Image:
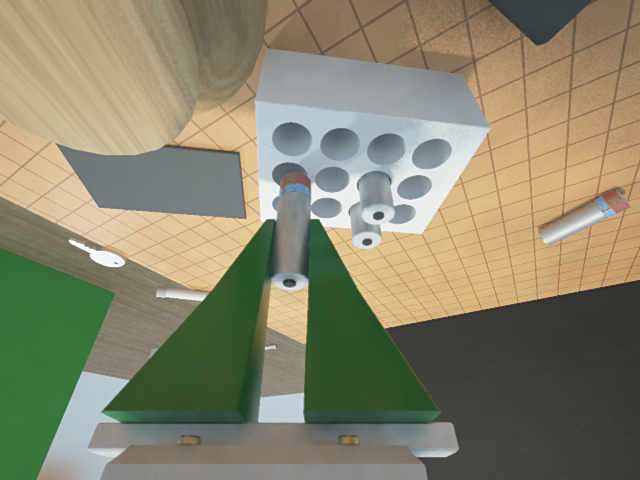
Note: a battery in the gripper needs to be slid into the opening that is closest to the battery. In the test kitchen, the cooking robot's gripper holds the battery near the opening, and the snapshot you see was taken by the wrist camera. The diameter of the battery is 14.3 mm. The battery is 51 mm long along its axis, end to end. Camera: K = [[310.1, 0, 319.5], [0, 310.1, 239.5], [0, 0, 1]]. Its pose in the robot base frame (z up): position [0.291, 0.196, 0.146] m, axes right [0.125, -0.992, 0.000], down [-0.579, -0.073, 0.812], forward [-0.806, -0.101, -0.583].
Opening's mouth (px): (289, 176)
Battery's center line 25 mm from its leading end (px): (293, 227)
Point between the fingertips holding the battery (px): (293, 223)
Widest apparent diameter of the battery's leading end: 31 px
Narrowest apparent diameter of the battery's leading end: 23 px
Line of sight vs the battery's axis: 44 degrees
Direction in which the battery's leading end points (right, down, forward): [0.00, -0.81, 0.58]
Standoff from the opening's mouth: 1 mm
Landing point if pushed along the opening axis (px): (296, 181)
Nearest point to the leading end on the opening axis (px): (289, 178)
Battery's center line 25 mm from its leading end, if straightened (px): (293, 227)
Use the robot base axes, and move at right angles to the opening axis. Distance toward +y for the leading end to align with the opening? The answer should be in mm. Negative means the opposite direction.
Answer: 3
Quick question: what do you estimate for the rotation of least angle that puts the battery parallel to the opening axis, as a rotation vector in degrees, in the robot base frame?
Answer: [0, 0, 0]
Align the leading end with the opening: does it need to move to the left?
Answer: Yes
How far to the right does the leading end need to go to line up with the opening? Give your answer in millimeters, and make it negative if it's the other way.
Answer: -3
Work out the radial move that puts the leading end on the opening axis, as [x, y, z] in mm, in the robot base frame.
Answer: [3.1, 3.0, 0.0]
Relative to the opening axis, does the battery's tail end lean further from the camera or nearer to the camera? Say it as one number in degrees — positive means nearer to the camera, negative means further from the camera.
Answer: 0
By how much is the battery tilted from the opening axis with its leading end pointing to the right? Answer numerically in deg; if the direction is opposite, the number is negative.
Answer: 0
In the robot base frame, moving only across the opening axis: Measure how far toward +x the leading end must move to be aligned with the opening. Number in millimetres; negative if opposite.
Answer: 3
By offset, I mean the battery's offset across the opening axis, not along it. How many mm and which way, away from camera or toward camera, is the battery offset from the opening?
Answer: 3 mm away from the camera.
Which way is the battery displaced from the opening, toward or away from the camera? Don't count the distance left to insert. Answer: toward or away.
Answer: away
